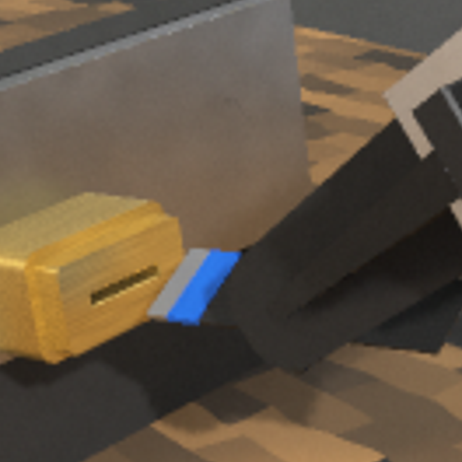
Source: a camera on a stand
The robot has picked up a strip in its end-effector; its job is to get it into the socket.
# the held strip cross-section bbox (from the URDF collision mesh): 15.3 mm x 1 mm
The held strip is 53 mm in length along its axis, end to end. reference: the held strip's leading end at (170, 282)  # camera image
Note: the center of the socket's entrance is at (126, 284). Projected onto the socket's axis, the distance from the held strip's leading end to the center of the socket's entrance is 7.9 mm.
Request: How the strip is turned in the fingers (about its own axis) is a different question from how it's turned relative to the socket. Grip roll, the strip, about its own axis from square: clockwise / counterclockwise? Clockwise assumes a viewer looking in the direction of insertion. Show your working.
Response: Across its tip, its midline runs from (147, 316) to (192, 250)
Square in the fingers, that would run from (141, 299) to (197, 266)
So it's rolled about 23° counterclockwise
So: Counterclockwise
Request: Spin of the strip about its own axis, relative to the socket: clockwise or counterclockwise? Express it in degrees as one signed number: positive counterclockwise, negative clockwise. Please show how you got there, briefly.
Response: Across its tip, its midline runs from (147, 316) to (192, 250)
Matched to the socket, that would run from (141, 298) to (197, 267)
So it's rolled about 24° counterclockwise
So: +24
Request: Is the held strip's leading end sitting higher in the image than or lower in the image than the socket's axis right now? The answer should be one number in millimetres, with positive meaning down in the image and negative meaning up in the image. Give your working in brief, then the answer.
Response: Tip at (170, 282), socket at (126, 284)
Gap along the axis ≈ 7.9 mm
Pushed straight in, it lands at (134, 277)
Its miss has a component of 8.9 px up in the image
Scale that way ≈ 6.28 px/mm
Offset = 8.9 / 6.28 = 1.4 mm
So: -1.4
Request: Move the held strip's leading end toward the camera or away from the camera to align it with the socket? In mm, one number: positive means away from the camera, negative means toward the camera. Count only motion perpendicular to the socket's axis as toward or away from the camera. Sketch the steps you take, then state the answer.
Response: Tip at (170, 282), socket at (126, 284)
Gap along the axis ≈ 7.9 mm
Pushed straight in, it lands at (134, 277)
Its miss has a component of 7.3 px away from the camera
Scale that way ≈ 4.27 px/mm
Offset = 7.3 / 4.27 = 1.7 mm
So: -1.7
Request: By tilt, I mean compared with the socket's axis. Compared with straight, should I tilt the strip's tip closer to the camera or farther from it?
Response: Farther from the camera.
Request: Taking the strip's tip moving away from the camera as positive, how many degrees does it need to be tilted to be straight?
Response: 5°
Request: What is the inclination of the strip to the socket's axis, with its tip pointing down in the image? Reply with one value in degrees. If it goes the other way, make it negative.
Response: +2
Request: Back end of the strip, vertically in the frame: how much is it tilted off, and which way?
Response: 2°, up
